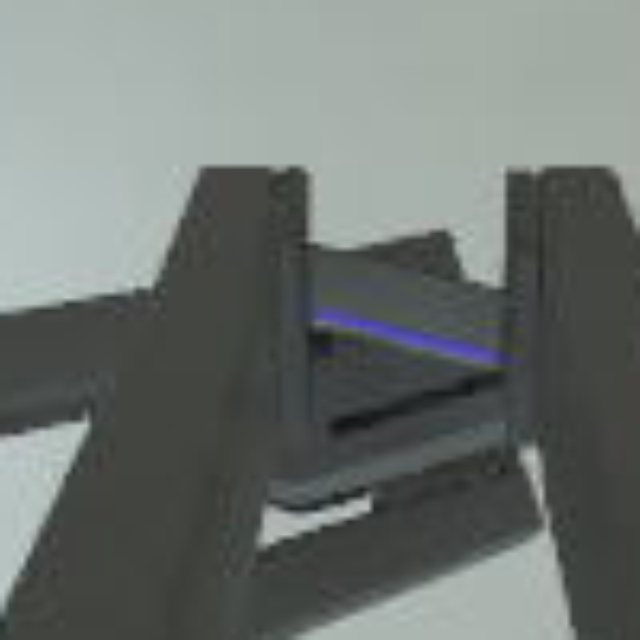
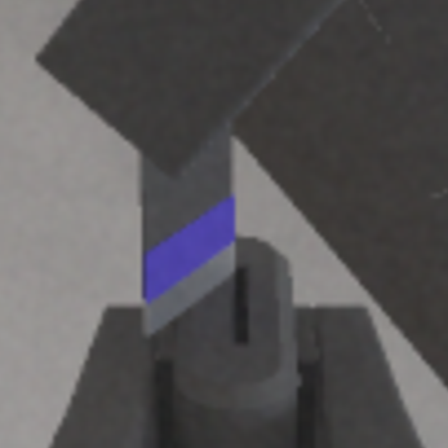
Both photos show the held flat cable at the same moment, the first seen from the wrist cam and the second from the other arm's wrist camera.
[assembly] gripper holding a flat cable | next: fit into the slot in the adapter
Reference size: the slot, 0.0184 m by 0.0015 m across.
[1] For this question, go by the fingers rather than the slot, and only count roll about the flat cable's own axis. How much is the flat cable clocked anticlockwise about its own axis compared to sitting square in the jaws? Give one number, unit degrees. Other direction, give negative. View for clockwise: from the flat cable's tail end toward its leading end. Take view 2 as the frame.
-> -14
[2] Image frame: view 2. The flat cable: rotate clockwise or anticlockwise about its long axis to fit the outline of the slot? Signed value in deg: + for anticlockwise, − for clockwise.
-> 32
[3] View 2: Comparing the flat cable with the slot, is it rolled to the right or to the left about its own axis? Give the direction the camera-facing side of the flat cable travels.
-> Left
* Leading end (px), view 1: (404, 344)
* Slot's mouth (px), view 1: (424, 398)
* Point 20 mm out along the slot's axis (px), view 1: (427, 368)
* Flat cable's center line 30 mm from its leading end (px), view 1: (404, 288)
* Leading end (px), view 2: (190, 303)
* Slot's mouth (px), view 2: (240, 302)
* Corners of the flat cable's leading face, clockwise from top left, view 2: (145, 334), (229, 272), (233, 273), (149, 336)
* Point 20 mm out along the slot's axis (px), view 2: (241, 137)
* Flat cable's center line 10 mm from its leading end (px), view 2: (189, 222)
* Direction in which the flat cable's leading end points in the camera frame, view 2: [0.00, 0.84, 0.54]
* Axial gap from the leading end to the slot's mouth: 0 mm
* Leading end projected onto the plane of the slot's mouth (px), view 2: (190, 304)
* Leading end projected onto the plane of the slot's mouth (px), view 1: (404, 344)
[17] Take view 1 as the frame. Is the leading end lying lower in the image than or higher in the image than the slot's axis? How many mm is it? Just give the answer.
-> Higher, 5 mm
